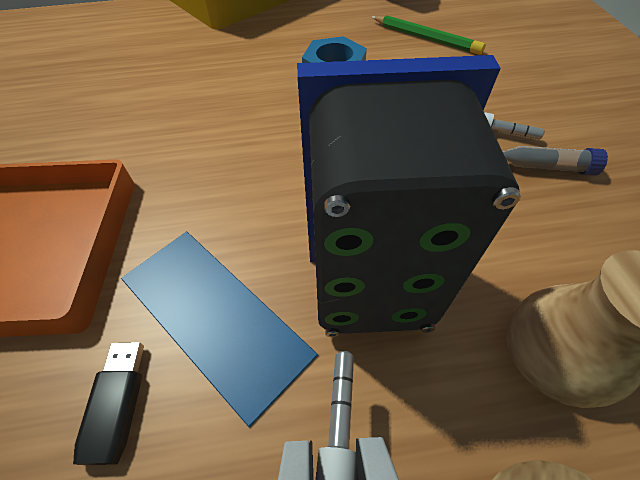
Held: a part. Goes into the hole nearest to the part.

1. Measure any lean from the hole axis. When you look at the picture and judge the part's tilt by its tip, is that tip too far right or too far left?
The tip is too far right.

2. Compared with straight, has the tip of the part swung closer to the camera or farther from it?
farther

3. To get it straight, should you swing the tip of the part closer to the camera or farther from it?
closer

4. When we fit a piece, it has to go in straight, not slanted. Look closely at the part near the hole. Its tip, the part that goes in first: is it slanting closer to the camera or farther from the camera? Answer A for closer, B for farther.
B

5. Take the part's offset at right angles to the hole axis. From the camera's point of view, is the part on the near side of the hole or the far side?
The near side.
